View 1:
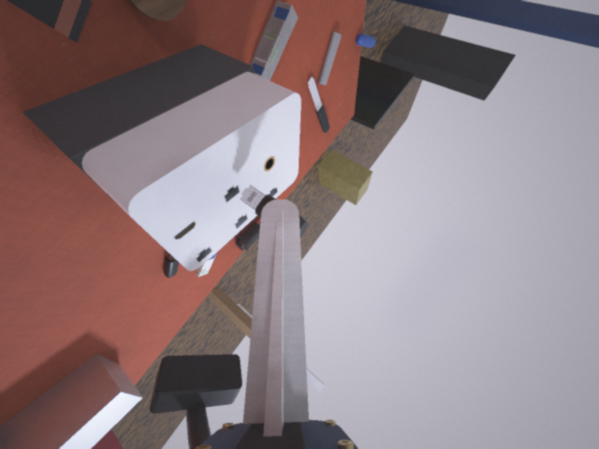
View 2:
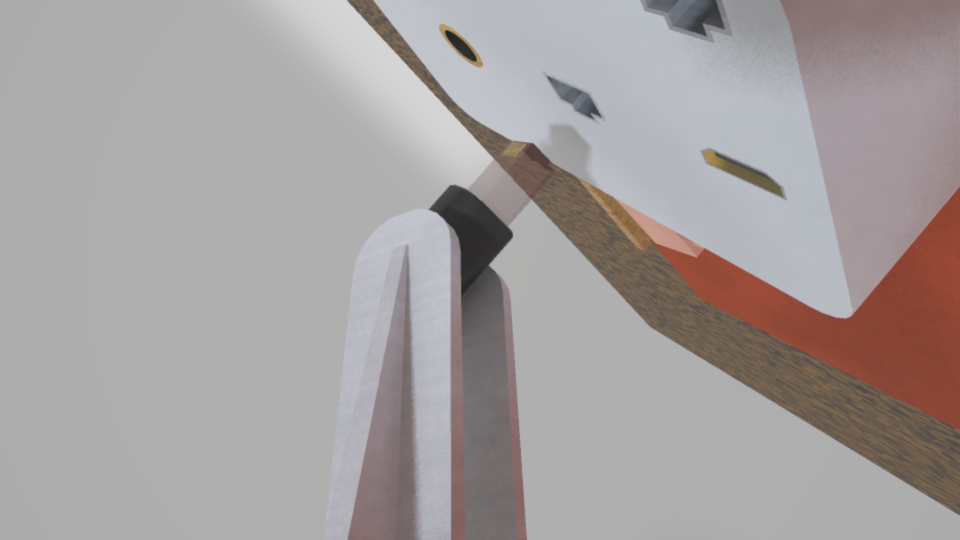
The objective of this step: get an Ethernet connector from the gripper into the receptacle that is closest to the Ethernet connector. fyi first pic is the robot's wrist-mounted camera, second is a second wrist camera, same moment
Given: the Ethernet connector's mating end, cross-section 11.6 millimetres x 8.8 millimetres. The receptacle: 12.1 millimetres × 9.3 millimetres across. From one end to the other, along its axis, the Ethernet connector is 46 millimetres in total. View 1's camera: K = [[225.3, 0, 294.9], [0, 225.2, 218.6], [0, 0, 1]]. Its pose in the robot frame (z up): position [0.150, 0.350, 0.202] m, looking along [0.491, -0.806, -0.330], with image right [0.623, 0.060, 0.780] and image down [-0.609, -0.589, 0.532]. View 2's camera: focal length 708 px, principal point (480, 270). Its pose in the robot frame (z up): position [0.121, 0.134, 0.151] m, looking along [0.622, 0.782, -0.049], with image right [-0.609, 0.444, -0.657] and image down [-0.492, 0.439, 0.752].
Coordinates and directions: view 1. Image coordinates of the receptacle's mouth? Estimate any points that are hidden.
(232, 193)
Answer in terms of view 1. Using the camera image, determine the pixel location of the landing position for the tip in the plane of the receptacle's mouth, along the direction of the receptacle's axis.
(234, 184)
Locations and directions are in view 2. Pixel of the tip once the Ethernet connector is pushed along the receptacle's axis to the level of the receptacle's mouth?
(571, 108)
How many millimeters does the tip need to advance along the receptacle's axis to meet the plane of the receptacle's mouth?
12 mm
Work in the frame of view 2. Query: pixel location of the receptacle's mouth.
(574, 96)
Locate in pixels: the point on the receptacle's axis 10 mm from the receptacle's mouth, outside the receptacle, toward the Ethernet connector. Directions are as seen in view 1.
(242, 201)
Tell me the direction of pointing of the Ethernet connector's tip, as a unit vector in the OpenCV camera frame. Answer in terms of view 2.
[0.66, -0.75, 0.05]
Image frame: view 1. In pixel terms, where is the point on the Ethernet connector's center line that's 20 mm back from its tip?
(269, 209)
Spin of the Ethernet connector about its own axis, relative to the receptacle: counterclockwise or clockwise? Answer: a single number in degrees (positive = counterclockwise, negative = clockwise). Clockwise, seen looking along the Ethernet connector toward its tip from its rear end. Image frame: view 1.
+26
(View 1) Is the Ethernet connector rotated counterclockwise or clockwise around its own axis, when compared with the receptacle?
counterclockwise
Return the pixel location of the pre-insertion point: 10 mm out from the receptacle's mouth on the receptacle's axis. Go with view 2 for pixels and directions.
(539, 135)
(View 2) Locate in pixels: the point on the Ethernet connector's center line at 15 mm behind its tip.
(483, 208)
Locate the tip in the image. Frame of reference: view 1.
(247, 193)
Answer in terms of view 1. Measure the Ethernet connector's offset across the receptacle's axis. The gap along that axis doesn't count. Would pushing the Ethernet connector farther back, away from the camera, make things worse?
No
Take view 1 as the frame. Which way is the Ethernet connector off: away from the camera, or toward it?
toward
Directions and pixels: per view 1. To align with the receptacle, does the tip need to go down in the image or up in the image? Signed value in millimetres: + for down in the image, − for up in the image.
+6
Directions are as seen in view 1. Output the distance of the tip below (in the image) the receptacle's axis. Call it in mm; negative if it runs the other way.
-6
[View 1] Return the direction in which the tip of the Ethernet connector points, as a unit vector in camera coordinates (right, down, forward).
[-0.78, -0.53, 0.33]
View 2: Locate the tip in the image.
(532, 152)
